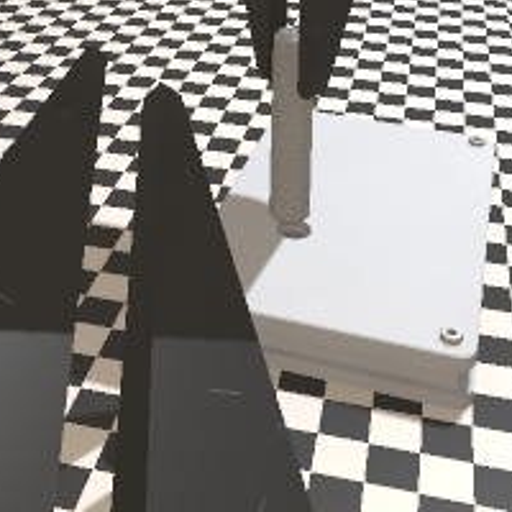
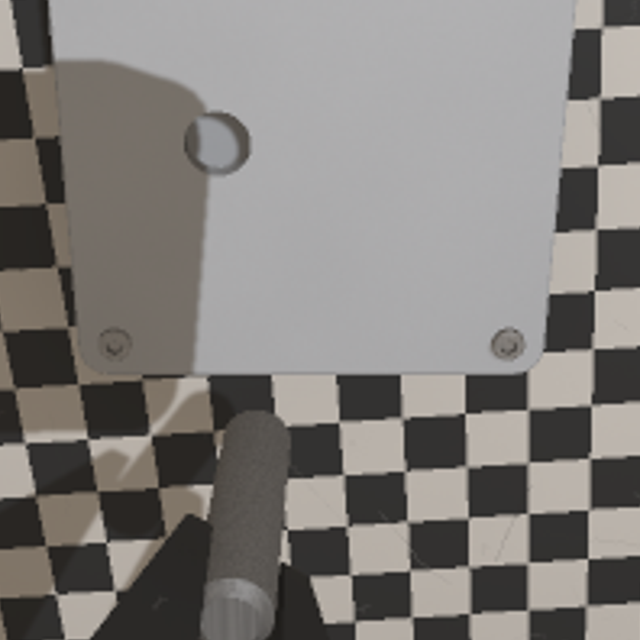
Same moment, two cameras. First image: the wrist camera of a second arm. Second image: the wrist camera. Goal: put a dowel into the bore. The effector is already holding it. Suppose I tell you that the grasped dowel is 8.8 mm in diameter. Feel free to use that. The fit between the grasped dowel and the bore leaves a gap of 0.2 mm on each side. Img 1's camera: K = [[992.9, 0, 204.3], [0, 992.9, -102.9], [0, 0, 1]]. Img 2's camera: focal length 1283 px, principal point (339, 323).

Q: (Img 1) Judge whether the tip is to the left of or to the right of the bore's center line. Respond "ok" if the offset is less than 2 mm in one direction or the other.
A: ok

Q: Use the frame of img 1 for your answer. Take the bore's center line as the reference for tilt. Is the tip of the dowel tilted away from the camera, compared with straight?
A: No

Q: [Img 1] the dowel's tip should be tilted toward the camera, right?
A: no

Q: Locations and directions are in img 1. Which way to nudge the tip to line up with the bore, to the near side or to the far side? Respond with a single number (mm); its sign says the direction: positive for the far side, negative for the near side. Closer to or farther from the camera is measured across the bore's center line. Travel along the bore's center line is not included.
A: 32.9

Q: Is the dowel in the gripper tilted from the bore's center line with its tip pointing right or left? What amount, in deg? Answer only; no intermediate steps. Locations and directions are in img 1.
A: Right, 1 degree

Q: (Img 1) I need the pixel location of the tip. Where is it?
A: (289, 218)

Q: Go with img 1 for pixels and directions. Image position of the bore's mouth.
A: (293, 229)

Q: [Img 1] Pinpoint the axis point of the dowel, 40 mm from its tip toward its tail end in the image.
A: (294, 39)

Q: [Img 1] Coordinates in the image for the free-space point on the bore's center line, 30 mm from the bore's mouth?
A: (298, 120)

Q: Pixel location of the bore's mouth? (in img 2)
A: (217, 144)

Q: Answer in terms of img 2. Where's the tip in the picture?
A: (257, 435)

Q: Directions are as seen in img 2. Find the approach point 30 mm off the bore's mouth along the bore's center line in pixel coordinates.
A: (201, 228)

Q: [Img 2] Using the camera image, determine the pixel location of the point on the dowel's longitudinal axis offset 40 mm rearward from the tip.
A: (232, 611)

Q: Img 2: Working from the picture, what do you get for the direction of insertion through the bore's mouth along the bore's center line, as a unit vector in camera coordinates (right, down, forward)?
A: [-0.02, -0.44, 0.90]

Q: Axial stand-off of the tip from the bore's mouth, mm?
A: 22.4 mm

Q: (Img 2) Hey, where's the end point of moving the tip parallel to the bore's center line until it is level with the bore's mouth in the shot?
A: (262, 355)

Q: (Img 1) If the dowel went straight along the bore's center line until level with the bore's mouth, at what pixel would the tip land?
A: (285, 309)
